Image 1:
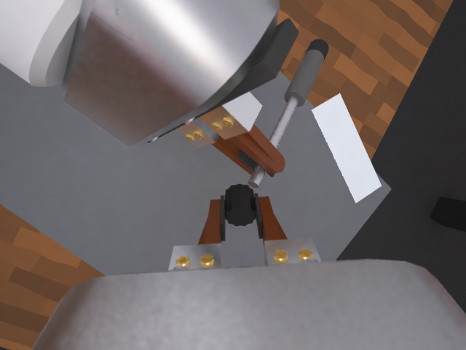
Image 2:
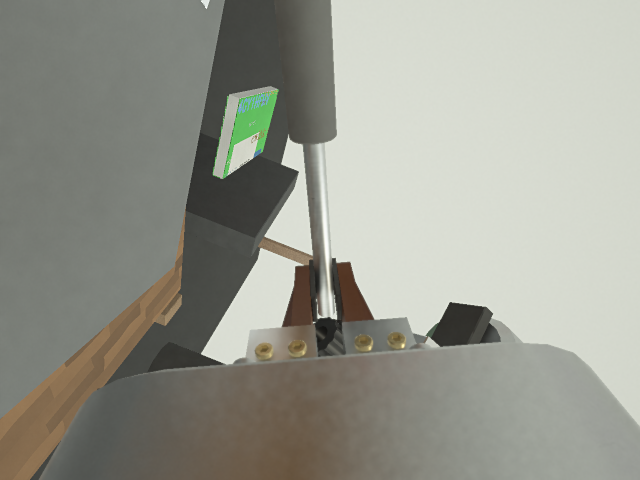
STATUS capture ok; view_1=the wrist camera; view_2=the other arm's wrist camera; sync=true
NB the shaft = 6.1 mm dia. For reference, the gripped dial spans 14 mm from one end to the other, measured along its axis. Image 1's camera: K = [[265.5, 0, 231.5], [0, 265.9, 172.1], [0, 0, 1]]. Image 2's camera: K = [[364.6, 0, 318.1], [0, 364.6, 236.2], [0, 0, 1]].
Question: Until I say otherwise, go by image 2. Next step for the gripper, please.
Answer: Swing the gripped dial's rear end 33 degrees left and 6 degrees to the near side, pivoting on its leading end. Shift the gripped dial 2.9 mm right and 3.2 mm to the far side. Then guide it straight on.
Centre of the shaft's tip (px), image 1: [253, 184]
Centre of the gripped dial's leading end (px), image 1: [239, 194]
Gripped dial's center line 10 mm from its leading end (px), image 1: [240, 210]
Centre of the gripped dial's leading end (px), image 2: [320, 334]
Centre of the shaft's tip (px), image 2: [326, 311]
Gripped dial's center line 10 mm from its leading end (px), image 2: [336, 347]
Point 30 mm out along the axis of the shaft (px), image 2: [330, 369]
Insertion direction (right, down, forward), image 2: [-0.07, -0.86, -0.50]
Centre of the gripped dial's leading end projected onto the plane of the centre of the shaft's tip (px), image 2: [318, 318]
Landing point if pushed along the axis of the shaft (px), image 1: [245, 181]
